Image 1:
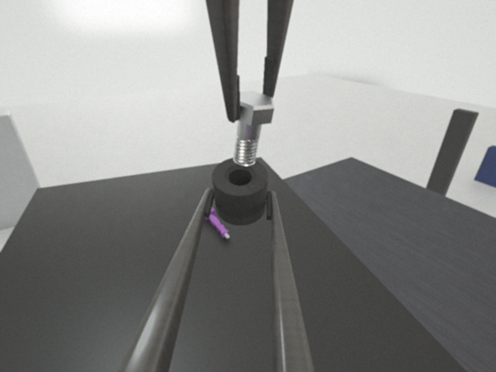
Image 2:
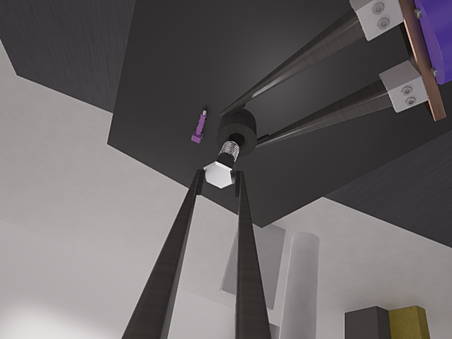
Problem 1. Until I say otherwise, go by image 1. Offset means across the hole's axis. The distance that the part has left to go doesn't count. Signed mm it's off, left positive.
-2.3 mm
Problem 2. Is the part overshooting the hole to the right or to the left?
right
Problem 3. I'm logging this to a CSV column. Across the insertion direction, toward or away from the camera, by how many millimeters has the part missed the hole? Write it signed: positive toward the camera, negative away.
-2.4
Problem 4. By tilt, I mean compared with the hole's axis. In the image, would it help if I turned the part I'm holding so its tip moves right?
Yes
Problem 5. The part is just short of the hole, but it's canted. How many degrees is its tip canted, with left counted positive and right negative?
+8°
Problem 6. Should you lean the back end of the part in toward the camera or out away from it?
toward
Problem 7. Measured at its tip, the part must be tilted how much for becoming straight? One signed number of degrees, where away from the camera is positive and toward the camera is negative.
+8°
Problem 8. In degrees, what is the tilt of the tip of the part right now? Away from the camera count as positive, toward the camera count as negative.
-8°
